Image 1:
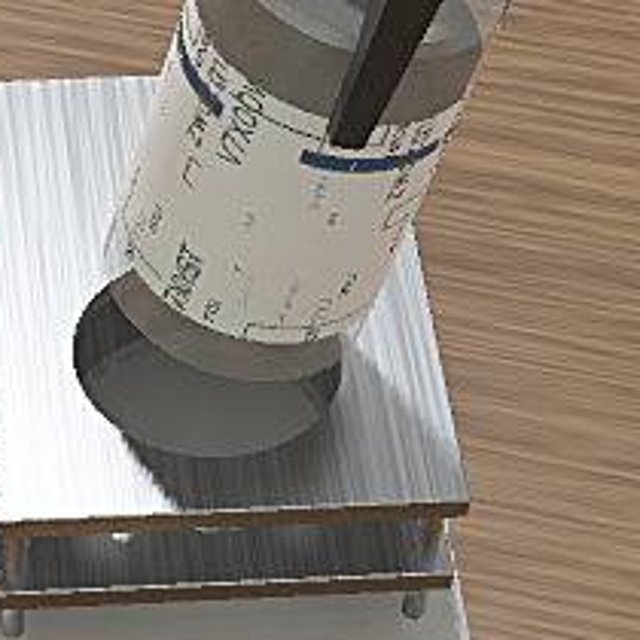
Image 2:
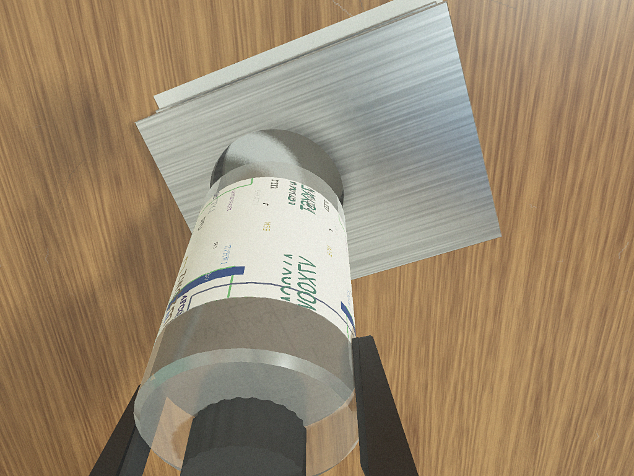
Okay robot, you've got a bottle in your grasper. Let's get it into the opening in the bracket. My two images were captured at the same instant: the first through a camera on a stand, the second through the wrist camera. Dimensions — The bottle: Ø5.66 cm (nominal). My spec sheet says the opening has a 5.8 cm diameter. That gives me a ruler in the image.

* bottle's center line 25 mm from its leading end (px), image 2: (268, 263)
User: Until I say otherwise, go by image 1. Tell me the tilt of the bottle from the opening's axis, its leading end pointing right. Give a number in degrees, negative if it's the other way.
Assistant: -11
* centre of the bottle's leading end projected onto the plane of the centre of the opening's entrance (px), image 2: (279, 204)
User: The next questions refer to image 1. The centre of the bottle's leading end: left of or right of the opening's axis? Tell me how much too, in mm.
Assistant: right, 4 mm
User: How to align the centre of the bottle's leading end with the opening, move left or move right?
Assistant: left
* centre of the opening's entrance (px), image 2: (276, 196)
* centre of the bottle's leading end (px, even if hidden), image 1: (233, 285)
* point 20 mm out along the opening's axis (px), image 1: (214, 288)
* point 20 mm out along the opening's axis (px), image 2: (269, 214)
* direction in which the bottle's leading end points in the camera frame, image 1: [-0.19, 0.57, 0.80]
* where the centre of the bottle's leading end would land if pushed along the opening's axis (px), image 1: (225, 352)
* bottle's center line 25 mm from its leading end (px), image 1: (266, 199)
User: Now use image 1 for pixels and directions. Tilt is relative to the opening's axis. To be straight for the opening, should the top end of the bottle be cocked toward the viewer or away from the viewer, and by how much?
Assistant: Toward the viewer, 2°
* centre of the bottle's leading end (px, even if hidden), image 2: (273, 223)
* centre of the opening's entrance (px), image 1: (207, 353)
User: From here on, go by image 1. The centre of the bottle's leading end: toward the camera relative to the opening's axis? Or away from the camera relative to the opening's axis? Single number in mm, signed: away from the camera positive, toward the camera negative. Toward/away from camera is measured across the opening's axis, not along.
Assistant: 1
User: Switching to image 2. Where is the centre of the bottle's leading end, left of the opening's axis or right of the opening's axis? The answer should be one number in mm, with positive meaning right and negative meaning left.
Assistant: 2
